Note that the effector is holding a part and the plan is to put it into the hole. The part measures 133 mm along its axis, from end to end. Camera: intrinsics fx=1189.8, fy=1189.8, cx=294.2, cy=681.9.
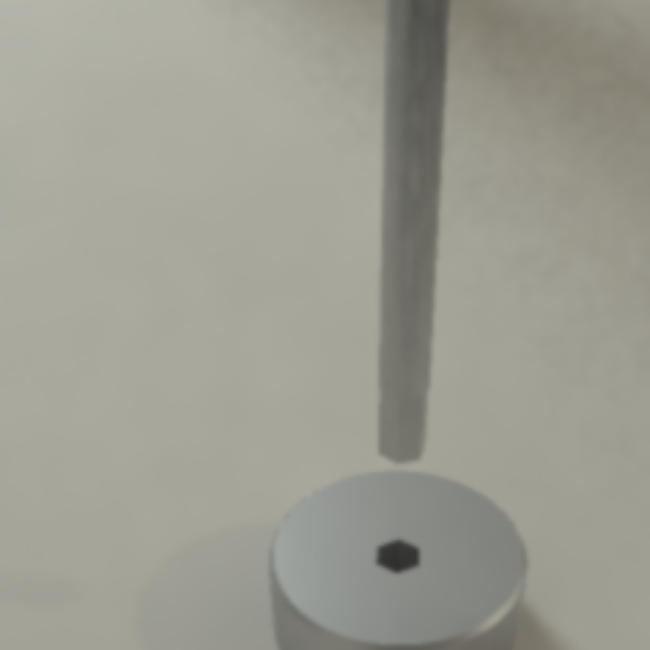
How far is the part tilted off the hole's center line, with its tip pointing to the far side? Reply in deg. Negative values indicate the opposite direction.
-5
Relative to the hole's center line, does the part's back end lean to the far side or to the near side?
far side
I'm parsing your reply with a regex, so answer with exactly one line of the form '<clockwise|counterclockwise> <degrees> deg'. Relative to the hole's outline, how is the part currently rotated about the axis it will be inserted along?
clockwise 11 deg
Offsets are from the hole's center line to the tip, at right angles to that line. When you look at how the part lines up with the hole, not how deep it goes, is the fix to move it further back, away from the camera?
No
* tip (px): (401, 452)
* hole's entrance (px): (398, 556)
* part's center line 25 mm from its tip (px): (408, 275)
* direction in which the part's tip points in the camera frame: [0.03, 0.70, 0.71]
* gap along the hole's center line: 18 mm
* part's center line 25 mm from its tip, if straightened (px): (408, 284)
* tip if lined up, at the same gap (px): (402, 457)
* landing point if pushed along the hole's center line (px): (397, 550)
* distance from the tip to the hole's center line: 1 mm
